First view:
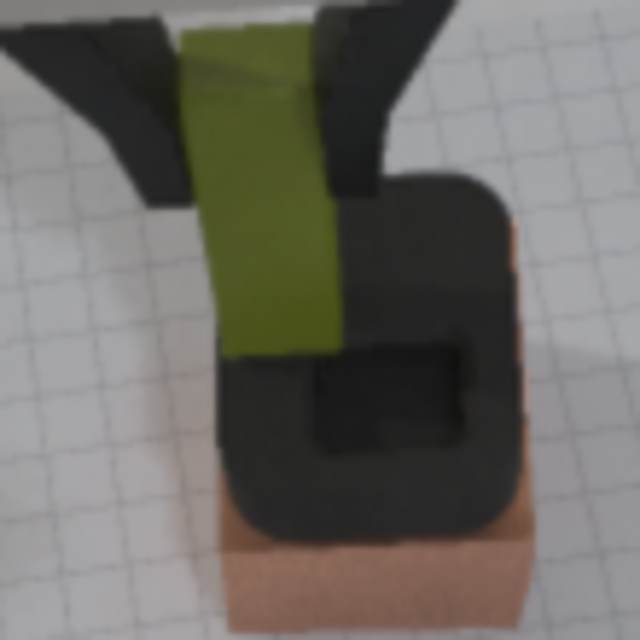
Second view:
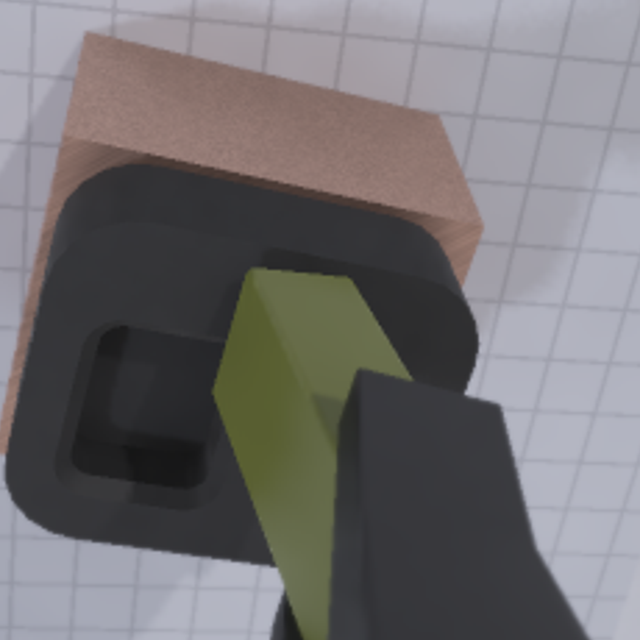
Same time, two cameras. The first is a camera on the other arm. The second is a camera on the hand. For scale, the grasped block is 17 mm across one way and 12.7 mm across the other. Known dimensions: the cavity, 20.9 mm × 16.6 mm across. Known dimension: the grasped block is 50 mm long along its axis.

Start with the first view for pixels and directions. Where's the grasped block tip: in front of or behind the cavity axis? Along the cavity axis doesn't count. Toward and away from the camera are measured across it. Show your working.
The first view: tip at (282, 322), cavity at (389, 390)
The second view: tip at (280, 334), cavity at (155, 419)
Let g be the gap along the axis, d the offset away from the first view's camera, and s the offset to the right in the first view
s ≈ -13.6 mm
In the first view it looks 10.9 mm out along the axis: 0.45 g + 0.89 d + 0.05 s = 10.9
In the second view it looks -9.2 mm out along the axis: 0.56 g + 0.1 d + 0.82 s = -9.2
Solving: g = 1.3 mm, d = 12.4 mm
Final answer: behind
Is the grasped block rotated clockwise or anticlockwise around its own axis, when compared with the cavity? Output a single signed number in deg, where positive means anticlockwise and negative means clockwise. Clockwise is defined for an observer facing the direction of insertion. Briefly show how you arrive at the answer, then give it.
Across its tip, its midline runs from (229, 325) to (336, 319)
Matched to the cavity, that would run from (229, 325) to (336, 319)
So it's rolled about 0°
Final answer: 0
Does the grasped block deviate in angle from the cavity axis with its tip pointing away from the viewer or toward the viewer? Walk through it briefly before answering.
If it were straight, the grasped block would be seen about 29° from end-on
It's seen about 40° from end-on
Its rear end leans 40 - 29 = 11° away from the viewer, so its tip points toward the viewer
Final answer: toward
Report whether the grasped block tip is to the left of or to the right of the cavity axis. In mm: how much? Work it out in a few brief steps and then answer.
Tip at (282, 322), cavity at (389, 390)
Gap along the axis ≈ 1.2 mm
Pushed straight in, it lands at (283, 326)
Its miss has a component of 96.6 px to the left
Scale that way ≈ 7.1 px/mm
Offset = 96.6 / 7.1 = 13.6 mm
Final answer: left, 13.6 mm
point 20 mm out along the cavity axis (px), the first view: (383, 320)
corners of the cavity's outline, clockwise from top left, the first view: (313, 341), (461, 334), (466, 440), (316, 447)
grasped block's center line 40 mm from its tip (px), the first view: (254, 116)
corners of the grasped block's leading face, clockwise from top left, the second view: (251, 270), (343, 280), (307, 393), (218, 387)
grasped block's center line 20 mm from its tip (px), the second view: (332, 441)
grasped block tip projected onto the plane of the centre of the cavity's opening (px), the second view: (279, 328)
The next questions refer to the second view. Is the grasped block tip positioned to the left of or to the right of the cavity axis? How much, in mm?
right, 14.9 mm
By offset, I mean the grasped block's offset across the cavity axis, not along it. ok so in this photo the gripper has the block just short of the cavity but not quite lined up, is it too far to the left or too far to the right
too far to the right
